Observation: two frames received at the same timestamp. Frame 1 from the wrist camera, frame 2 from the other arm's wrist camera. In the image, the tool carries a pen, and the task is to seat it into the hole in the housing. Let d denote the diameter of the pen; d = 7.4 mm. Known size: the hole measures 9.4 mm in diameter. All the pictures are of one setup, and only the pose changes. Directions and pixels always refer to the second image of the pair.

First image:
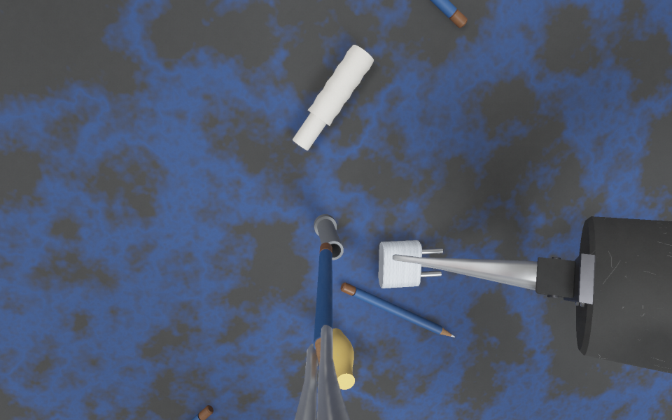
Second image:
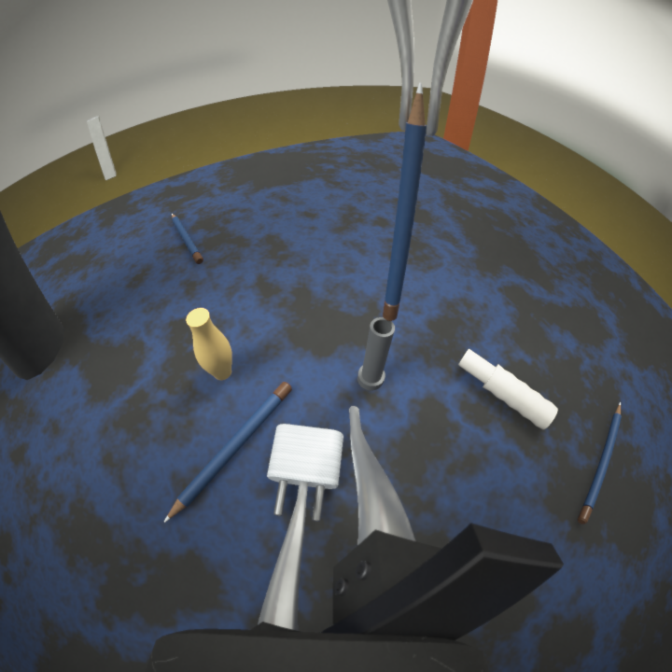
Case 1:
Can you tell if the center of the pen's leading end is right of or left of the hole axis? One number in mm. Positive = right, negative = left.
2
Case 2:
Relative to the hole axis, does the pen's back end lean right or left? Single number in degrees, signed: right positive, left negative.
-3
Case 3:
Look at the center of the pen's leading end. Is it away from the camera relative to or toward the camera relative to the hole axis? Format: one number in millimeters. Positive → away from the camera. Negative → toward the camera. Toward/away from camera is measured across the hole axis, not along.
5

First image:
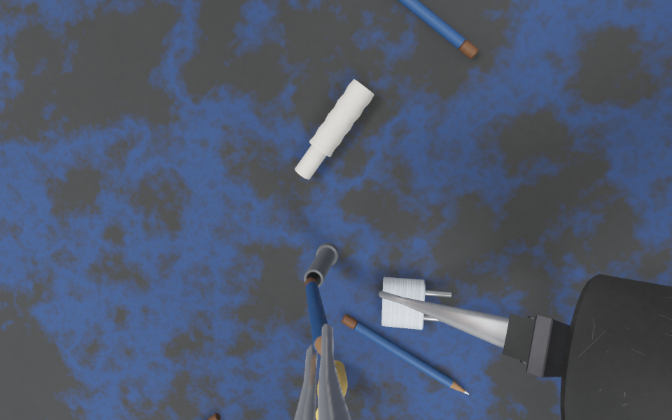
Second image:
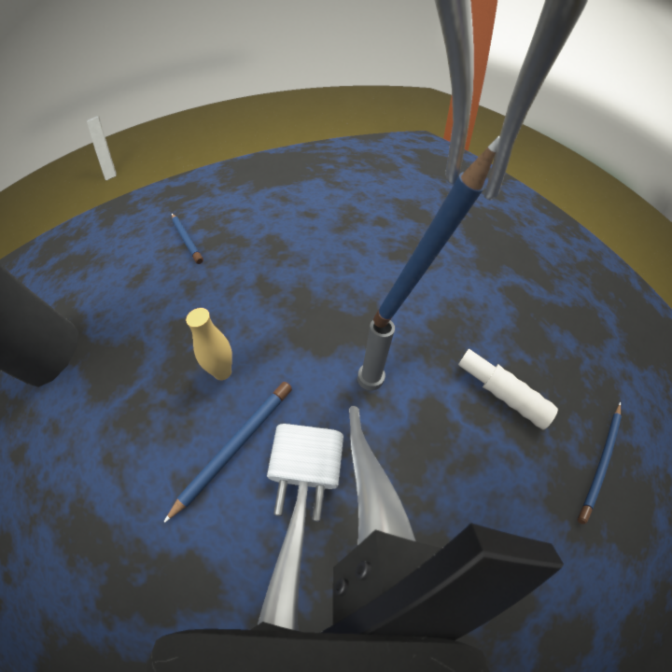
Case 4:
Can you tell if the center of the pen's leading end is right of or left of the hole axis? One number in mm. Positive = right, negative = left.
-2
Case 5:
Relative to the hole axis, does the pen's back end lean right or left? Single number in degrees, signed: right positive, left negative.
11
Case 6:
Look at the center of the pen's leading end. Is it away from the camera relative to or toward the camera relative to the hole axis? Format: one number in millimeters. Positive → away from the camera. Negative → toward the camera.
1

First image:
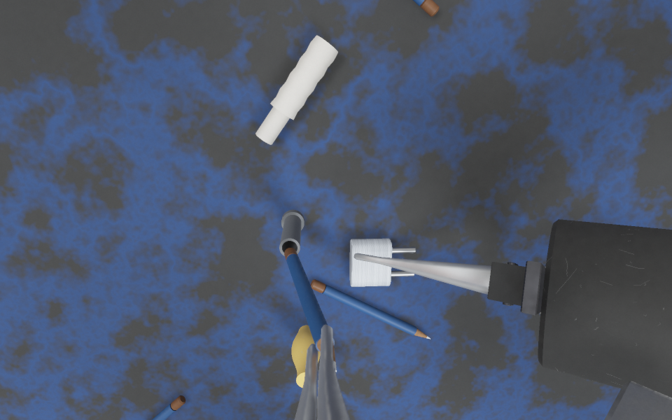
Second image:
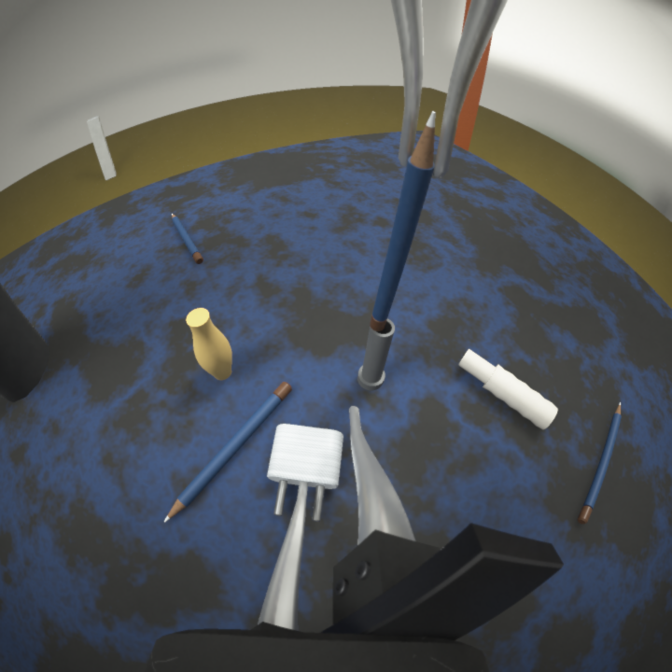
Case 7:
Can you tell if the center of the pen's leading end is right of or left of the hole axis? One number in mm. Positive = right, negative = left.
-3
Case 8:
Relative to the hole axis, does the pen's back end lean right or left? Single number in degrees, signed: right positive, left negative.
3

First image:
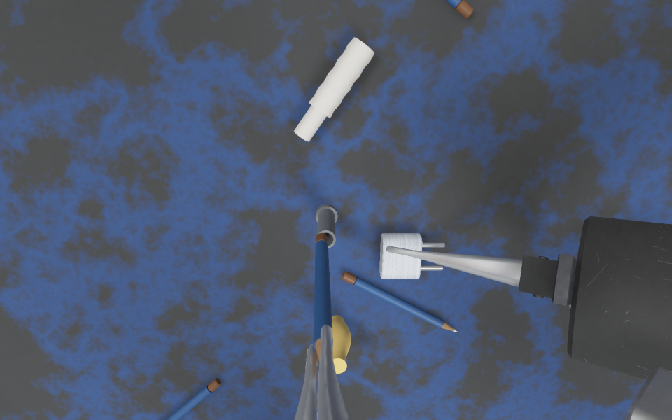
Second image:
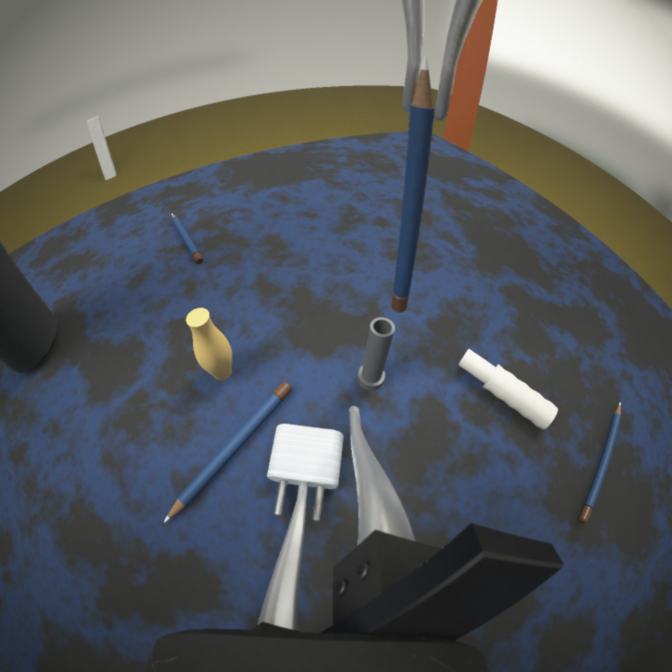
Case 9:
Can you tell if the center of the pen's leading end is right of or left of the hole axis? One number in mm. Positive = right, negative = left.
6
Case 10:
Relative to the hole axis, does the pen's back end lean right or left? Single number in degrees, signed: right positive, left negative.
-4
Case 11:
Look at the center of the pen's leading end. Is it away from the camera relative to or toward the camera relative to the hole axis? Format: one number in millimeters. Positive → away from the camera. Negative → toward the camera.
4
